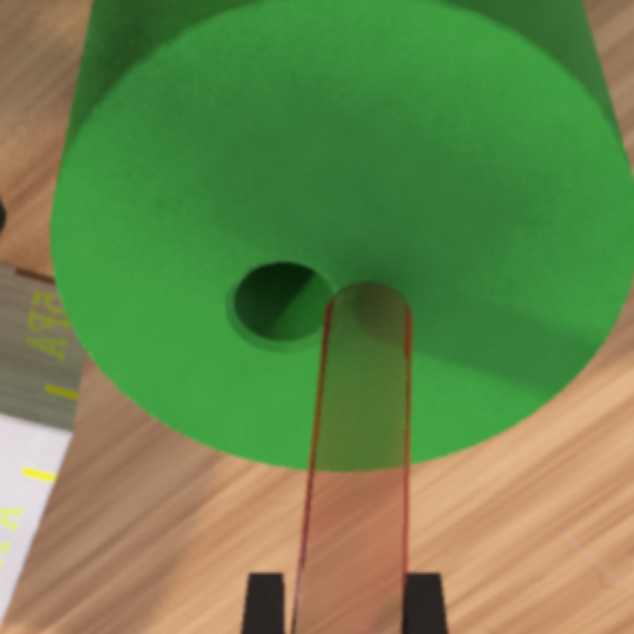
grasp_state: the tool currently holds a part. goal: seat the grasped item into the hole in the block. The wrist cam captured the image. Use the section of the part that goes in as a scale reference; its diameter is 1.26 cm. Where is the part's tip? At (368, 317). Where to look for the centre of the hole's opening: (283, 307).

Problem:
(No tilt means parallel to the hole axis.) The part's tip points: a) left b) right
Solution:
b
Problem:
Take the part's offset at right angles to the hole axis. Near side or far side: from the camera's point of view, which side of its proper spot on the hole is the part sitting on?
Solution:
Near side
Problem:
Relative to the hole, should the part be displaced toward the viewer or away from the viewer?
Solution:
Away from the viewer
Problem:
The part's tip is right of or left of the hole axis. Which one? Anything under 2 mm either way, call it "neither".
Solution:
Right
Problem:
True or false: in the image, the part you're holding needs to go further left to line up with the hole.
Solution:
True
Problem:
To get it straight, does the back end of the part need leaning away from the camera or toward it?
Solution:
Away from the camera
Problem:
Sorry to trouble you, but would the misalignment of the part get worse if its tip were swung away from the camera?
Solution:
Yes
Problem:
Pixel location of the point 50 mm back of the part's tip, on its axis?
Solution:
(355, 531)
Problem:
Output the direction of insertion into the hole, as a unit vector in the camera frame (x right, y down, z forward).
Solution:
[-0.02, -0.57, 0.82]
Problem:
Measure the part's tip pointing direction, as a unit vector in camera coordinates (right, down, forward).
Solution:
[0.04, -0.46, 0.89]
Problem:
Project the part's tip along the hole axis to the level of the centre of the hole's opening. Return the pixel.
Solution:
(367, 298)
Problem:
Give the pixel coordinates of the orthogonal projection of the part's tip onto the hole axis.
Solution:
(283, 326)
